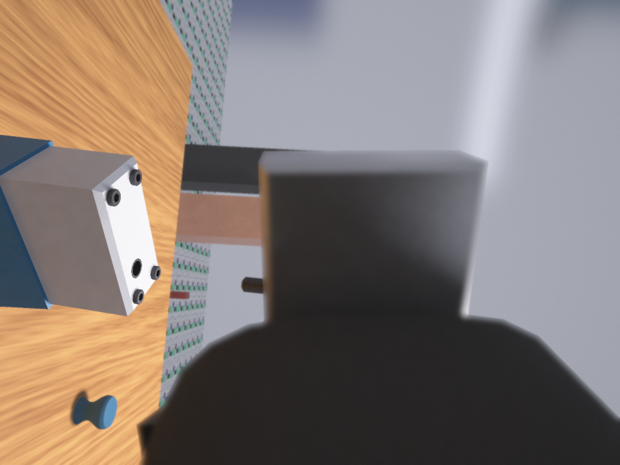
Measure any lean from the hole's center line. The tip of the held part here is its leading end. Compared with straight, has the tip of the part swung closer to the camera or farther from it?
farther

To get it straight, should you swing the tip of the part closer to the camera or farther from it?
closer
